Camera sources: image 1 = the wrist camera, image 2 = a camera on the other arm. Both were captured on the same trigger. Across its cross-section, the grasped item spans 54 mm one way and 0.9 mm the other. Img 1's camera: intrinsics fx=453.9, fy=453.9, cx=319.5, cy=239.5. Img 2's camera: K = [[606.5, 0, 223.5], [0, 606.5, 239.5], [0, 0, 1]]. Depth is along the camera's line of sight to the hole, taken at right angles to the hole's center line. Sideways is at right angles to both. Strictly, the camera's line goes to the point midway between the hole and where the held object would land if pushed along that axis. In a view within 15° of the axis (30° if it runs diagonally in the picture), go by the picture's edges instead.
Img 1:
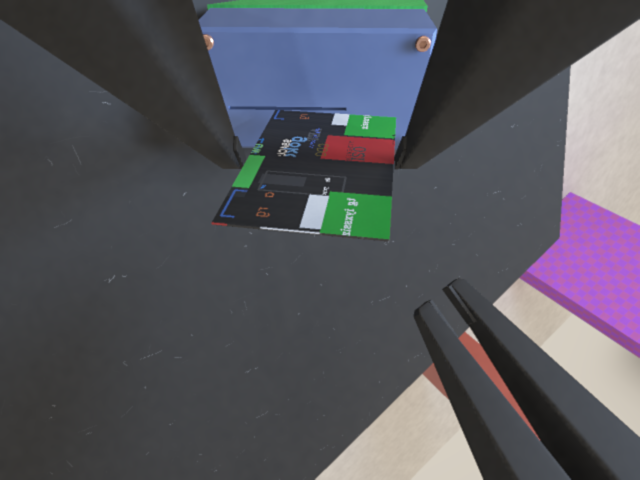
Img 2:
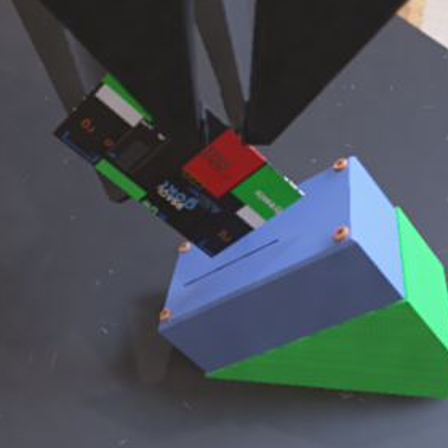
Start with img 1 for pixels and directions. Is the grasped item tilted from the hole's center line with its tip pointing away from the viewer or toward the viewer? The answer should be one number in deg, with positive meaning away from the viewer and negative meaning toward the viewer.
-1.2
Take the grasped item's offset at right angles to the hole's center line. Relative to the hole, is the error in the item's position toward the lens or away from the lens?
Toward the lens
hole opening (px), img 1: (287, 108)
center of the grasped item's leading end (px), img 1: (334, 114)
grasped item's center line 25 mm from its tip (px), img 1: (327, 139)
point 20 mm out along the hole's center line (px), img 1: (283, 127)
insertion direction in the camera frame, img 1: [0.03, -0.62, 0.78]
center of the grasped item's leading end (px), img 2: (255, 228)
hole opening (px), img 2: (228, 264)
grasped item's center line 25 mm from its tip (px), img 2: (212, 192)
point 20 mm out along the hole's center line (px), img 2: (199, 235)
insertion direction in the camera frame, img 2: [0.62, 0.64, 0.45]
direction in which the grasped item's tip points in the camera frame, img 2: [0.72, 0.58, 0.39]
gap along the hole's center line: 9.2 mm
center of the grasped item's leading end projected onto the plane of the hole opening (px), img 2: (268, 242)
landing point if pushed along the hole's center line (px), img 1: (334, 106)
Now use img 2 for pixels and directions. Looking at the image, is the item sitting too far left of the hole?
No
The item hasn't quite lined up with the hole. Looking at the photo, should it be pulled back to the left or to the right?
It should be pulled back to the left.
